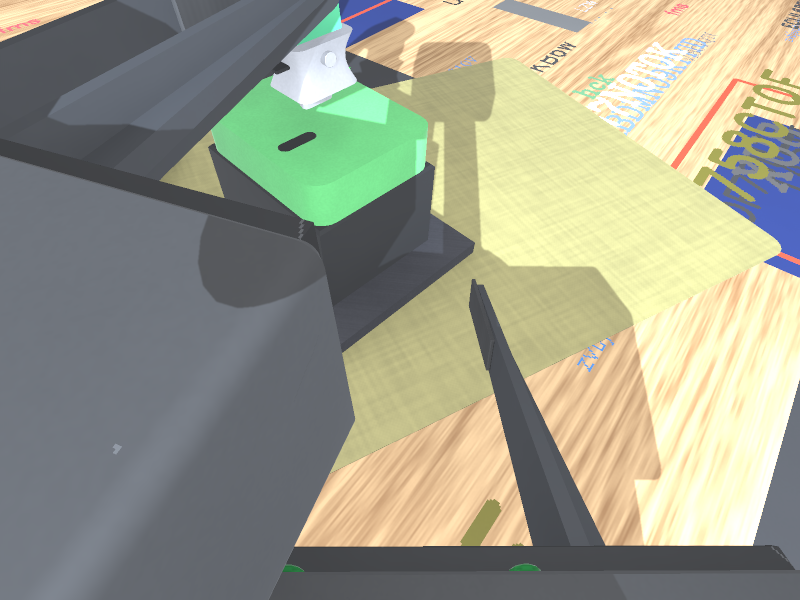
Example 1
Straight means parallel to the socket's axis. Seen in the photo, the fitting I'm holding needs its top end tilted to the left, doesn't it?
No
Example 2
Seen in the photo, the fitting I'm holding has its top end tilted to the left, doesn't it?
Yes
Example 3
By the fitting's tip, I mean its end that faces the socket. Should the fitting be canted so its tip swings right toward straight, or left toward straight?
Left
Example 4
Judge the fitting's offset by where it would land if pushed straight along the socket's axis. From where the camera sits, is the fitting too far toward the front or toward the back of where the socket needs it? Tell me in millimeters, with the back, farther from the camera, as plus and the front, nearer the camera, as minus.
+3.9 mm
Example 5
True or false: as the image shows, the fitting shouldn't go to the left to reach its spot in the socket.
False
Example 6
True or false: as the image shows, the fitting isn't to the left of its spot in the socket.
True
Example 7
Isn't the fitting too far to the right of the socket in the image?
Yes
